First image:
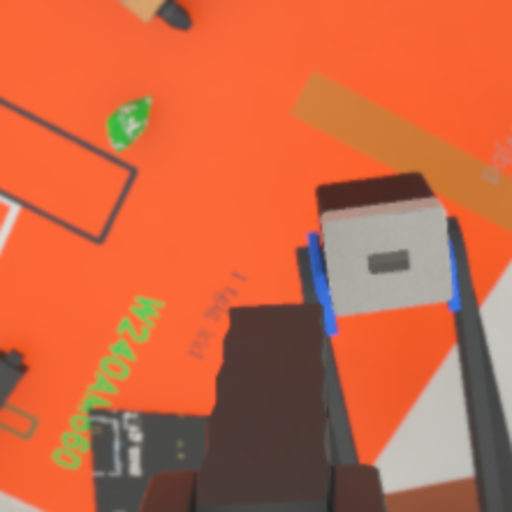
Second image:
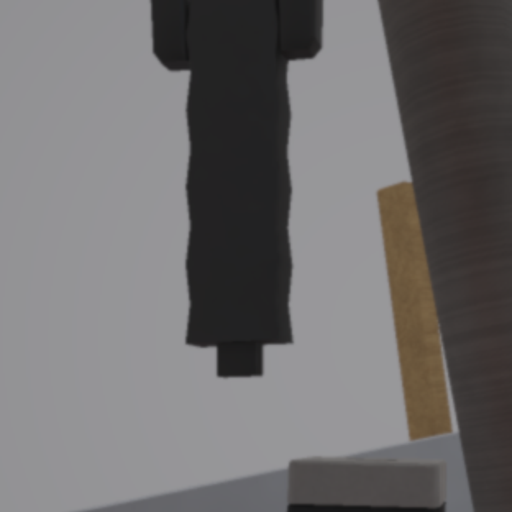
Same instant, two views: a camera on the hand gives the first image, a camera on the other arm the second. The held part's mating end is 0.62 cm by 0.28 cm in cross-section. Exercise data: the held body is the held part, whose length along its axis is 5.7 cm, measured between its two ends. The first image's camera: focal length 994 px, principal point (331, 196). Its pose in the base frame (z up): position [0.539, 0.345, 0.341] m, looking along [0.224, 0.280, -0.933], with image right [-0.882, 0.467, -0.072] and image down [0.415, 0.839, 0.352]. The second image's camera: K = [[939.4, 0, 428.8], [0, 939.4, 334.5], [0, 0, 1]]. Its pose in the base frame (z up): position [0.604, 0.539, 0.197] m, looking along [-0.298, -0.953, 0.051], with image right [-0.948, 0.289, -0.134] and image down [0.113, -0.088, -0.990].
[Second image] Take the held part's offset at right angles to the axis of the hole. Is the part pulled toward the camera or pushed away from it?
pushed
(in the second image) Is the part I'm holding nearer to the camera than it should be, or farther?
It's farther than it should be.
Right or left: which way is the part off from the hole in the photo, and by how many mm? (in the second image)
Left, 19.3 mm
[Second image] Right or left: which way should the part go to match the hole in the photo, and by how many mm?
Right, 19.3 mm
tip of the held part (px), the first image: (277, 311)
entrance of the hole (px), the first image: (389, 262)
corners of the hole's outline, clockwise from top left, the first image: (367, 255), (408, 250), (411, 269), (369, 275)
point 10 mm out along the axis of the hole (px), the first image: (397, 284)
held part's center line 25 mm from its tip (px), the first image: (272, 384)
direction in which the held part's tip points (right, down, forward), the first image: [-0.02, -0.28, 0.96]
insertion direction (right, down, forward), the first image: [-0.07, -0.28, 0.96]
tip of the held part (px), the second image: (240, 376)
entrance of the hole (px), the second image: (371, 459)
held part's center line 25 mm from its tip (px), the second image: (239, 208)
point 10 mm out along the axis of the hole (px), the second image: (373, 390)
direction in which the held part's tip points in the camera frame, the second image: [0.02, 0.99, -0.11]
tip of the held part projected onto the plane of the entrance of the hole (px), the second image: (236, 456)
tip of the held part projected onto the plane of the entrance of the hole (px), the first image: (276, 285)
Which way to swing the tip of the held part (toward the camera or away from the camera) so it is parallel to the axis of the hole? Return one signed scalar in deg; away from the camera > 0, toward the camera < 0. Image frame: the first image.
-1
